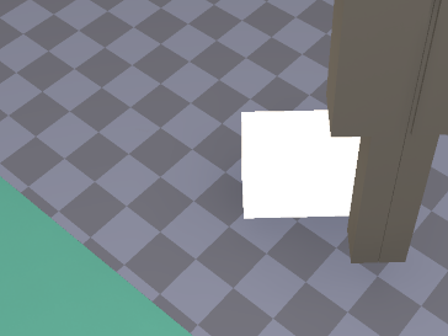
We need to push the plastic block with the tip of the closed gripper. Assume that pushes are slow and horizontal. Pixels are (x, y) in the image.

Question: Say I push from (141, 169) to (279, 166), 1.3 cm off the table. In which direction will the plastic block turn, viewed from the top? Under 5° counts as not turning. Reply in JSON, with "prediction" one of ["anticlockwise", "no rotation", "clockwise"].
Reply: {"prediction": "no rotation"}
